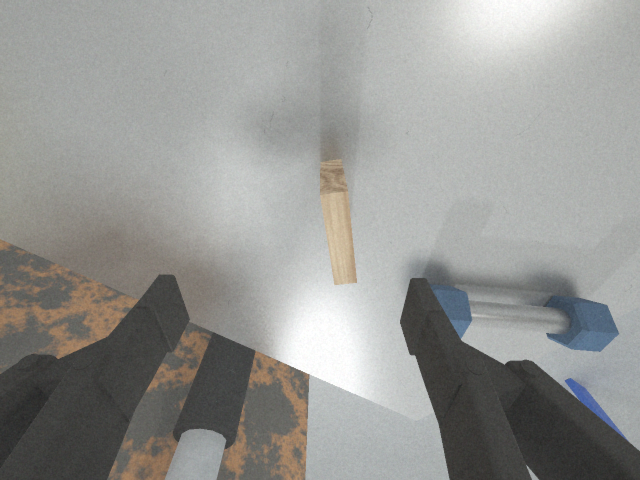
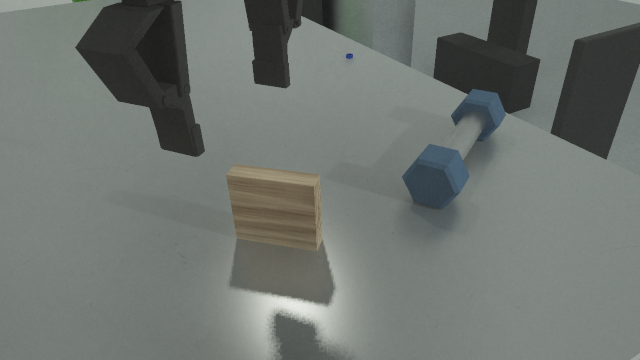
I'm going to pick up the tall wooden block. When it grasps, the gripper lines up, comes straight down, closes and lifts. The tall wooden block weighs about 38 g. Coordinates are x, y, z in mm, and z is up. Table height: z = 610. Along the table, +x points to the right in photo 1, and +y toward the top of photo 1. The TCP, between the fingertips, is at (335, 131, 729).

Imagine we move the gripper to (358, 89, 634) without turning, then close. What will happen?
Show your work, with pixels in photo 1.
Open fingertips: (276, 251) and (394, 253)
Their height above the table: 24 mm
Way in: clear.
The fingers overlap it by 36 mm from their tips.
Width at the pads: 16 mm
Once gripped, the pads press on it head-on.
Weight: about 38 g
Center of mass: (337, 219), 29 mm horizontally from the middle of where it's gripped
The pads can hold that.
Answer: It's held firmly, and lifts cleanly.

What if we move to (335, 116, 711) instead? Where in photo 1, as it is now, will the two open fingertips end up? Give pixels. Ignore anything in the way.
(206, 294) and (390, 297)

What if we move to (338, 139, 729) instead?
(184, 283) and (414, 286)
